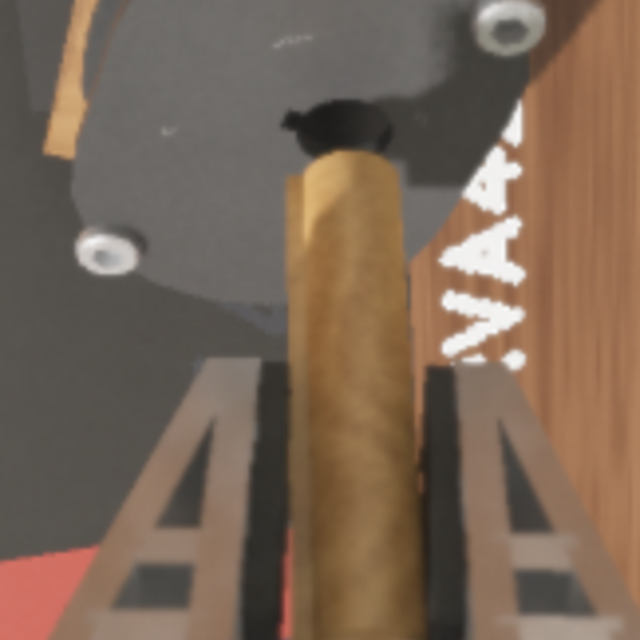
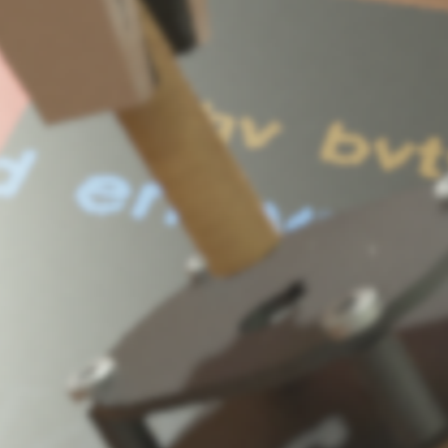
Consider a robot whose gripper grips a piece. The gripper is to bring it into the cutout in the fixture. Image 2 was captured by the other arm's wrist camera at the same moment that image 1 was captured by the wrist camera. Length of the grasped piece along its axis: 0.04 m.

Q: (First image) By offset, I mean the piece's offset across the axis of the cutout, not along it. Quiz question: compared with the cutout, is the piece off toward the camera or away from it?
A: Toward it

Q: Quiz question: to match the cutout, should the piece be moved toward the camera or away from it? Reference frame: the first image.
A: Away from it

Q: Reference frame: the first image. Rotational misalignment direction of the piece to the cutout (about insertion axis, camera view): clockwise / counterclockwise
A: counterclockwise
